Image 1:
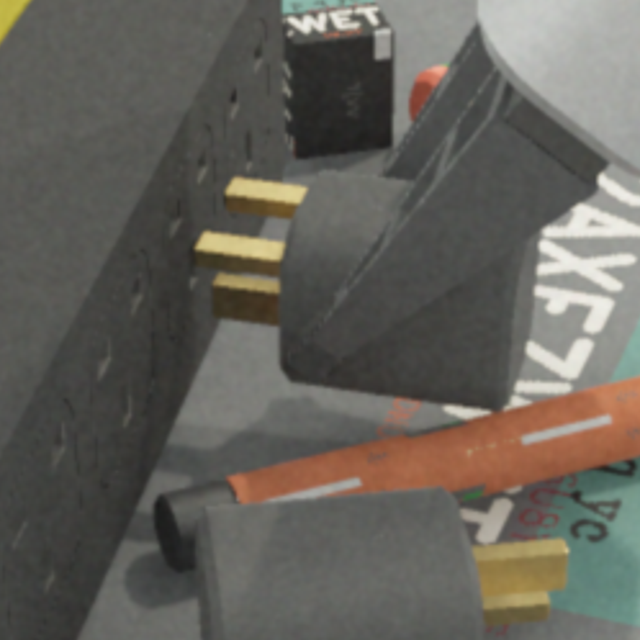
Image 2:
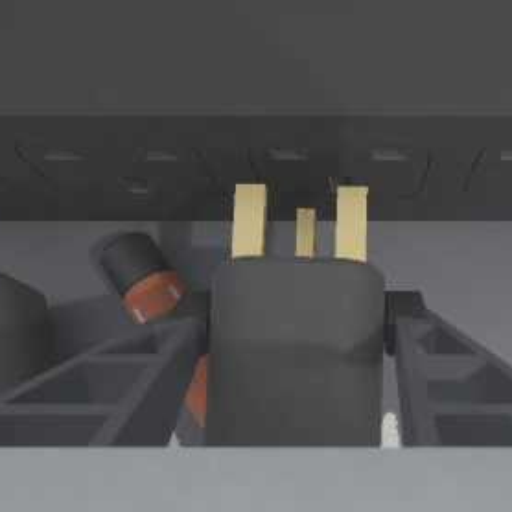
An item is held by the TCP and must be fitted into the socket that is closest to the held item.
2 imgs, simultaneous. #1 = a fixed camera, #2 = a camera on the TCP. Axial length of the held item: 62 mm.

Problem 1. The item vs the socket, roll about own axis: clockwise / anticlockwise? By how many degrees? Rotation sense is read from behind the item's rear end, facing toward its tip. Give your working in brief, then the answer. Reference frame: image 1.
Across its tip, its midline runs from (213, 212) to (214, 312)
Matched to the socket, that would run from (213, 212) to (214, 312)
So it's rolled about 0°
Answer: 0°

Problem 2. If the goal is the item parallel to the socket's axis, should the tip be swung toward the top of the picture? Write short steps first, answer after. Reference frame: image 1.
Tip at (213, 263)
50 mm back along its center line: (461, 297)
If it were straight, that would be at (463, 288)
The difference has a component of 9.5 px toward the bottom of the picture
At about 5.18 px/mm, that's 9.5 / 5.18 = 1.8 mm
Its rear end leans asin(1.8 / 50) = 2° that way, so its tip points toward the top of the picture
Answer: no

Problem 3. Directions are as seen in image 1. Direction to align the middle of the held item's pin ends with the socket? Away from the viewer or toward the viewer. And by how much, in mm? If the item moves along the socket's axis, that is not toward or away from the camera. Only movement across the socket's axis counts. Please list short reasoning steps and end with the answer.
Image 1: tip at (213, 263), socket at (191, 232)
Image 2: tip at (305, 201), socket at (340, 172)
Let g be the gap along the axis, d the offset away from image 1's camera, and s the offset downward in image 1
s ≈ 5.6 mm
In image 1 it looks 5.0 mm out along the axis: 0.97 g + 0.23 d = 5.0
In image 2 it looks -8.1 mm across the axis (right is positive): 0.87 d - 0.5 s = -8.1
Solving: g = 6.6 mm, d = -6.1 mm
Answer: away, 6.1 mm
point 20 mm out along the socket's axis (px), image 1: (288, 242)
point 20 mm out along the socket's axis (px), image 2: (340, 255)
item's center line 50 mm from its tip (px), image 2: (296, 418)
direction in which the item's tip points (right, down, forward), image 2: [0.03, -0.99, 0.16]
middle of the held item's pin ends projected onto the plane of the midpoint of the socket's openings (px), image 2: (305, 174)
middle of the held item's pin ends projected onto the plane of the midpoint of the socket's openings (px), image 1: (181, 259)
